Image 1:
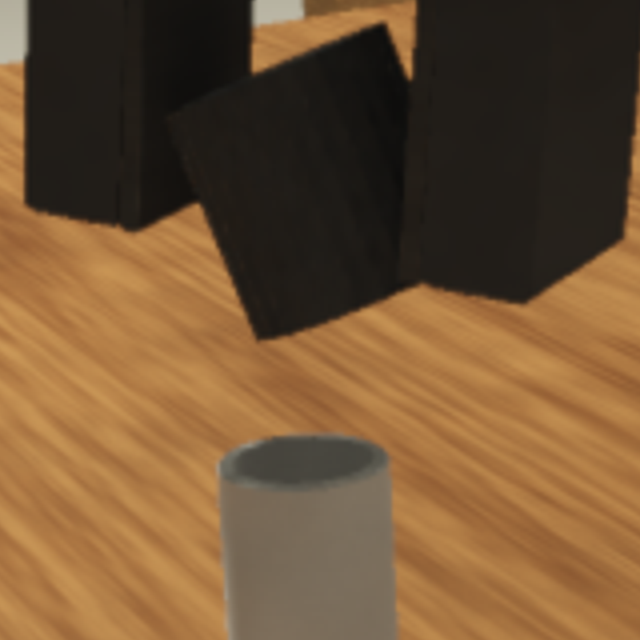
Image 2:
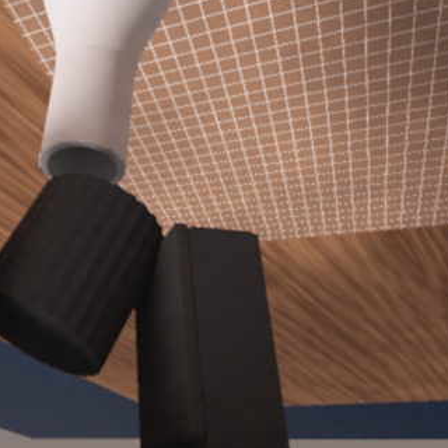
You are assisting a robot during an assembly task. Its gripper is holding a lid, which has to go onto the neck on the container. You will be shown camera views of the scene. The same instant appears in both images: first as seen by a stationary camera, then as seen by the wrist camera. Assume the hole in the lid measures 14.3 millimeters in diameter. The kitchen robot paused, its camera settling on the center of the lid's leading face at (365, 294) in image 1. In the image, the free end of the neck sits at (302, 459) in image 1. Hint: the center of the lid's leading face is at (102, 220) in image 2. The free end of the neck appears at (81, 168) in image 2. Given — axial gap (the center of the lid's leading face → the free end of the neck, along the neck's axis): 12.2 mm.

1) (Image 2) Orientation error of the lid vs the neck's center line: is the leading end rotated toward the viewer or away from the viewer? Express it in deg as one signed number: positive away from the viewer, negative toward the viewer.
2

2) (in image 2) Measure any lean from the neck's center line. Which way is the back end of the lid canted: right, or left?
It's canted left.

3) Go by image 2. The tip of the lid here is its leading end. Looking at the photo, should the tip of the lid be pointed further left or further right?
It should be pointed further left.

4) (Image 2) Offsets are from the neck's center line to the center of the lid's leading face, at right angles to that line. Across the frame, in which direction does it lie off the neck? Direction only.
right

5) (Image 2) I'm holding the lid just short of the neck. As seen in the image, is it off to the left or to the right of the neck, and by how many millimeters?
To the right, 4.0 mm

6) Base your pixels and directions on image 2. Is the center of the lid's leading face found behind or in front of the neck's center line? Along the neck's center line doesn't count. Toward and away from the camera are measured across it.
In front

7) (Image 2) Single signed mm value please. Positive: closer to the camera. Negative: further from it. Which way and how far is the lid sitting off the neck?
5.6
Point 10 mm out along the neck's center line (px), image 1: (296, 339)
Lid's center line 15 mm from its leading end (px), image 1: (293, 119)
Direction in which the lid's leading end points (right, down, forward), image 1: [0.40, 0.91, 0.13]
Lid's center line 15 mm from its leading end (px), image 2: (50, 307)
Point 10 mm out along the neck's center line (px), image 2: (74, 223)
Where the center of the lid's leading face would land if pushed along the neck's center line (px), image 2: (110, 149)
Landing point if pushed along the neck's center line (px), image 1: (372, 440)

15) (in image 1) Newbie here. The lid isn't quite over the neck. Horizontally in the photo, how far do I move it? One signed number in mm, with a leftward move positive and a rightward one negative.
+5.6 mm

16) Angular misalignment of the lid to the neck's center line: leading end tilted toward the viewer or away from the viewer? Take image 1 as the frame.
Toward

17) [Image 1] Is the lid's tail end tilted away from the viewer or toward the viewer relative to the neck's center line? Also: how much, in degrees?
Away, 9 deg
